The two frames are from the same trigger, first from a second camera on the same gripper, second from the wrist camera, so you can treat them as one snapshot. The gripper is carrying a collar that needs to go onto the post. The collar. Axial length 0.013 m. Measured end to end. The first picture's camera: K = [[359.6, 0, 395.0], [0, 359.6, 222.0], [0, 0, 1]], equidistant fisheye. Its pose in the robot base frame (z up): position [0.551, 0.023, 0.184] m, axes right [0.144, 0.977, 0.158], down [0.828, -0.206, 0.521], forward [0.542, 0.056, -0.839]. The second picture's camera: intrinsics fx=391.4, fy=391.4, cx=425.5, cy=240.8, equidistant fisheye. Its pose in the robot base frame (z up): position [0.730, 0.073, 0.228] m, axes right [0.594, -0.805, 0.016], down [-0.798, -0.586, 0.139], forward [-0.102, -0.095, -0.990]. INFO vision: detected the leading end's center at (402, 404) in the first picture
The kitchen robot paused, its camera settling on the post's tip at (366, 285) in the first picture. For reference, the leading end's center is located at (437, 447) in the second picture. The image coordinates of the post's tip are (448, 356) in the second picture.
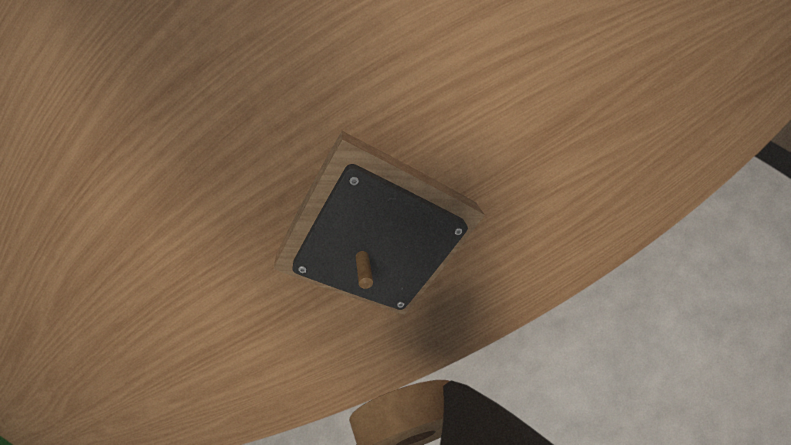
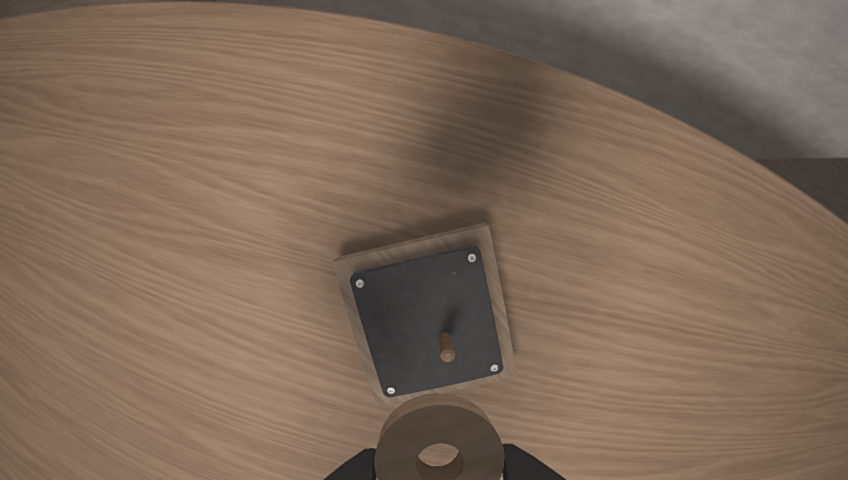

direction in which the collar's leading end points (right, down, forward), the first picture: [-0.32, -0.65, 0.68]
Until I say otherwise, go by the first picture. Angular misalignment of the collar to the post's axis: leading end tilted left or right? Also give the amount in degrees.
left, 9°
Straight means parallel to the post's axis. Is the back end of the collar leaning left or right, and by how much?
Right, 9°
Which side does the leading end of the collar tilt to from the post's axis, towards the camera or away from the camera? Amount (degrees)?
towards, 12°
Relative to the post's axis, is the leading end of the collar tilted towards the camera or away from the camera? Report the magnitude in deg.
towards, 12°
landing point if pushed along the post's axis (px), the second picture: (431, 357)
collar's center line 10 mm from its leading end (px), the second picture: (439, 459)
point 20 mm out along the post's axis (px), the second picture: (451, 375)
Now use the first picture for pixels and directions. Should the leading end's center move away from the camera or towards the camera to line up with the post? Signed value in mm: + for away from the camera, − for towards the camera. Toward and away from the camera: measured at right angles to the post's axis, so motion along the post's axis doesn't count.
6
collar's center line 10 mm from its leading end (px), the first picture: (412, 430)
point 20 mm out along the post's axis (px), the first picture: (370, 314)
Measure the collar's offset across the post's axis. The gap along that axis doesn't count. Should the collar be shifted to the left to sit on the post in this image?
Yes
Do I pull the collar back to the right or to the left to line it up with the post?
left
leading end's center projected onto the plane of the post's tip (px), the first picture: (377, 275)
